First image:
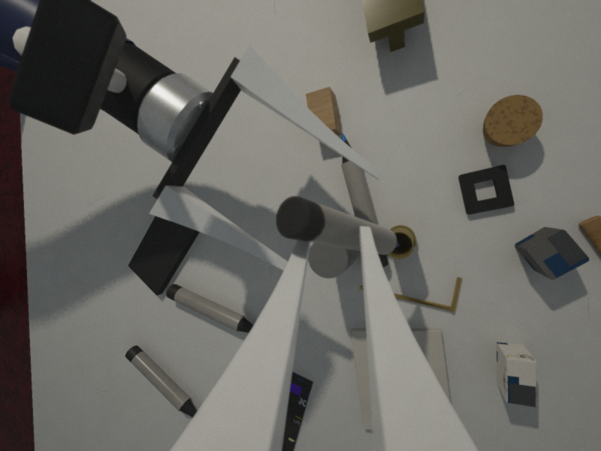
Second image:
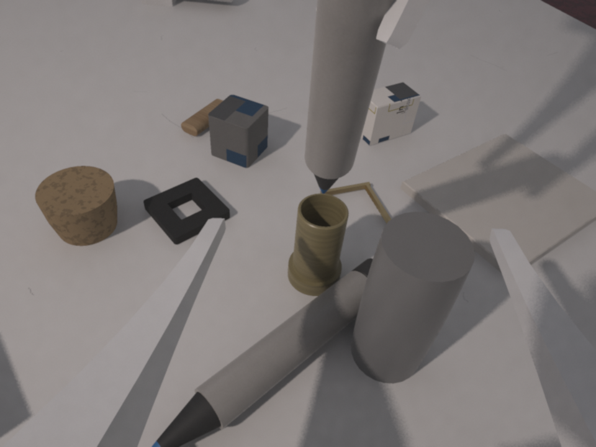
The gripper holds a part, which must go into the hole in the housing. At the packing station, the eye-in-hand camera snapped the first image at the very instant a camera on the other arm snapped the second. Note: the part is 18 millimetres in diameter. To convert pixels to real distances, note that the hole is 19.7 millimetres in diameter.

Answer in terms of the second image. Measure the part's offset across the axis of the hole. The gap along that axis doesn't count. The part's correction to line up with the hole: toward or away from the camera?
Away
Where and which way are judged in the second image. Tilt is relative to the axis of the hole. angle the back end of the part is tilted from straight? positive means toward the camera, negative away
+20.9°
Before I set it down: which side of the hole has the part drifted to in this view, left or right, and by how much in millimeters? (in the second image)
Left, 1.1 millimeters
